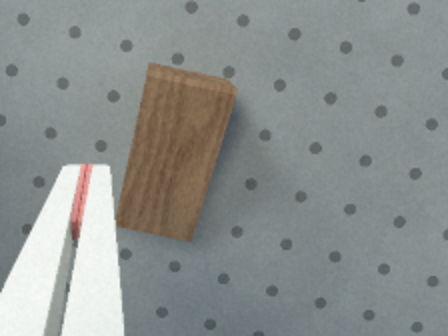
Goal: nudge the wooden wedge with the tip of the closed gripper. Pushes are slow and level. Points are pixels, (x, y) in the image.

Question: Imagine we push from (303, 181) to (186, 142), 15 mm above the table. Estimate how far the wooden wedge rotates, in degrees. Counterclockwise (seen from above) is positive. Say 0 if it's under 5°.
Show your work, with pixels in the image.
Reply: In the image, it goes mostly left.
The center of mass is at (175, 136). Projected to the push's height, it's at (176, 140).
The push's line passes through the center of mass.
Pushing left, through the center of mass, slides it with almost no turn.
Answer: 0
